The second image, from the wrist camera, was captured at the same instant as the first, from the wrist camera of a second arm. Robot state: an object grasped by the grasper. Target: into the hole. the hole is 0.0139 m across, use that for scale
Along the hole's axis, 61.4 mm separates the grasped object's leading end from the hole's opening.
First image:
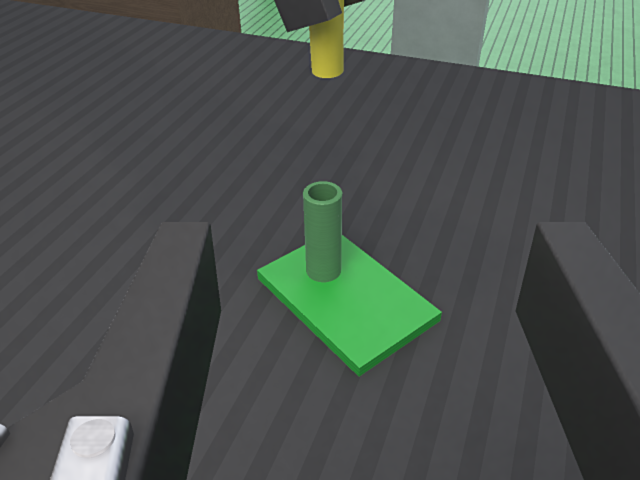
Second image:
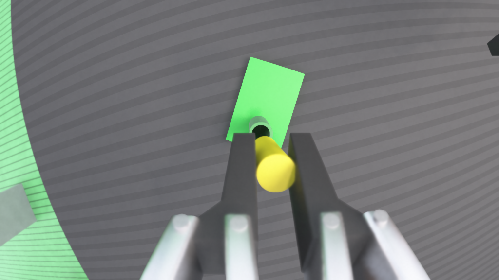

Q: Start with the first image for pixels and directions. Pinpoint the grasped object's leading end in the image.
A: (327, 70)
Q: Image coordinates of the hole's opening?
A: (322, 192)
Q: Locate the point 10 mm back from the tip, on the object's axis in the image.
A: (326, 46)
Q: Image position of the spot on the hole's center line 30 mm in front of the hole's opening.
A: (321, 136)
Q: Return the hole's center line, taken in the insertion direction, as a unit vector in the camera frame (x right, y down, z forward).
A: [0.01, 0.76, 0.65]
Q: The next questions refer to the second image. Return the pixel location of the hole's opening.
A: (260, 134)
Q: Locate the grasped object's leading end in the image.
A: (264, 148)
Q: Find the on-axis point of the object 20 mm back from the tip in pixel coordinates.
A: (269, 157)
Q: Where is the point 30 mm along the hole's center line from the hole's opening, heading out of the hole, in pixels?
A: (262, 141)
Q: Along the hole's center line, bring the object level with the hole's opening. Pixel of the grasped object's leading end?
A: (259, 130)
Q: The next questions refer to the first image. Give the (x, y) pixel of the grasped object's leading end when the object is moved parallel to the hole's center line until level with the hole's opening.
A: (328, 193)
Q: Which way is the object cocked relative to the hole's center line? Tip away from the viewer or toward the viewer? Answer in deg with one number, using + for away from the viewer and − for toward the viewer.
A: 2.2
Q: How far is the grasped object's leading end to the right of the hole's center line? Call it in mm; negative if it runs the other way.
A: 3
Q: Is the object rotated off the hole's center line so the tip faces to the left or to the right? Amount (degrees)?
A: 1.3° right
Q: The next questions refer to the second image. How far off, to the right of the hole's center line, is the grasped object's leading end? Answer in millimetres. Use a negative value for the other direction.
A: -1
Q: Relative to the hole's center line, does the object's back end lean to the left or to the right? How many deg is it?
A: 2.6° right
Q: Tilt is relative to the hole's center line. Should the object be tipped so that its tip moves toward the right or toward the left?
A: Its tip should move toward the right.
